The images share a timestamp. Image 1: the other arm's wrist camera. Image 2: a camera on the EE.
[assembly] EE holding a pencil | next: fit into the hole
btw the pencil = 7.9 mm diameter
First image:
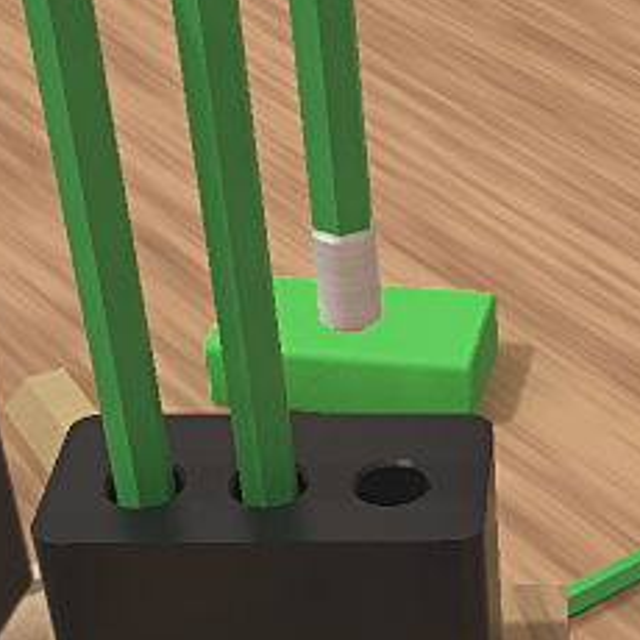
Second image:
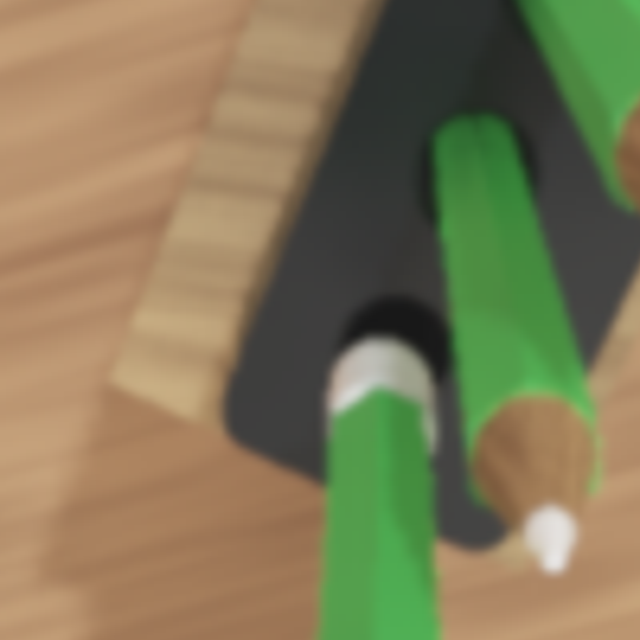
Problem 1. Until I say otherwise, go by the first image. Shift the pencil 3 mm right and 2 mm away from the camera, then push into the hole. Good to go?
Yes. It's already straight, so go ahead.
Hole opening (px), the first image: (392, 482)
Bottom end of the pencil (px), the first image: (352, 320)
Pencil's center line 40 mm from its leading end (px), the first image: (324, 29)
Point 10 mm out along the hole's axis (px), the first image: (386, 423)
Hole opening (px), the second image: (395, 358)
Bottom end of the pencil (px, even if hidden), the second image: (381, 390)
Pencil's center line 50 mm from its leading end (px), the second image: (381, 587)
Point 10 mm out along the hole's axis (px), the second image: (396, 385)
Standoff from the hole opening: 28 mm
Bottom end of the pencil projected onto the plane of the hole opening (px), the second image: (381, 314)
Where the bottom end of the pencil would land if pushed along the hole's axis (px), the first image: (368, 494)
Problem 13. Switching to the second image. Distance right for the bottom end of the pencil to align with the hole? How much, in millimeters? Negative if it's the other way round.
1
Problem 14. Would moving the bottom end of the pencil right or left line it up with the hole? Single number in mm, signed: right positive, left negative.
1
